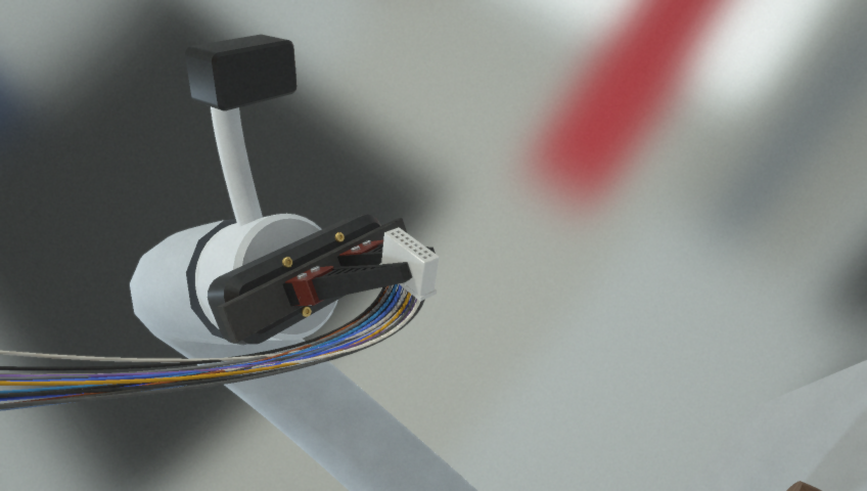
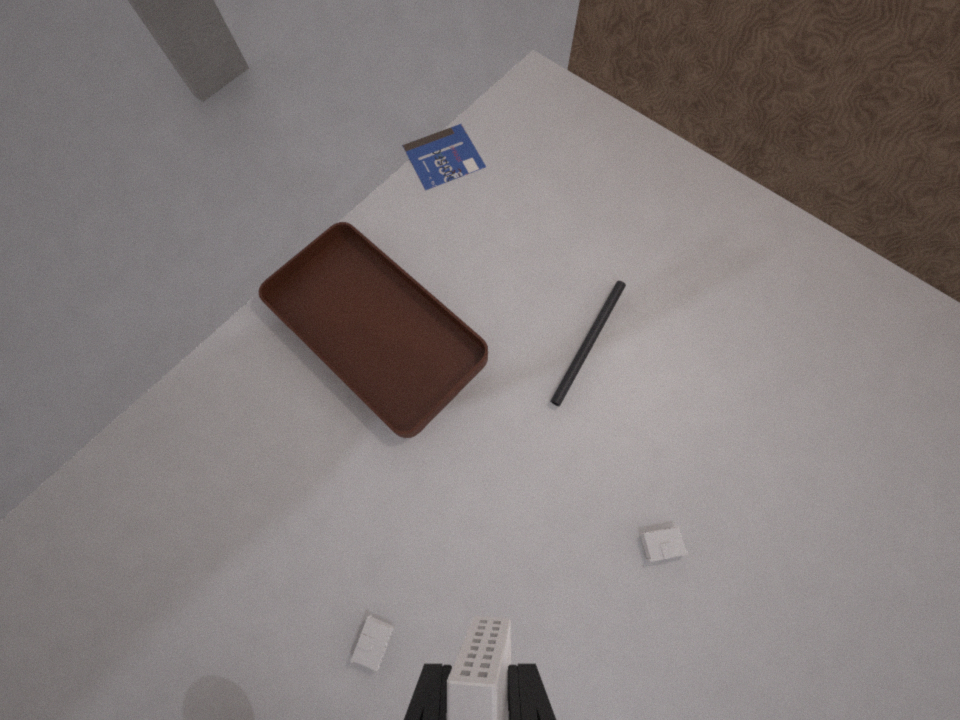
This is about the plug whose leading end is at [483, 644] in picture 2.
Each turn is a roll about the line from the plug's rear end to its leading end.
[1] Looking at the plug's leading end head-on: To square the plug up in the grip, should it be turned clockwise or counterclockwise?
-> counterclockwise
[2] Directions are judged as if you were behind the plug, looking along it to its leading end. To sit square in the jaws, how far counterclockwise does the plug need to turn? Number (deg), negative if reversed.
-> -9
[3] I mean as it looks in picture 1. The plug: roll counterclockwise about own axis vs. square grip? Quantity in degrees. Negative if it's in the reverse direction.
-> -9
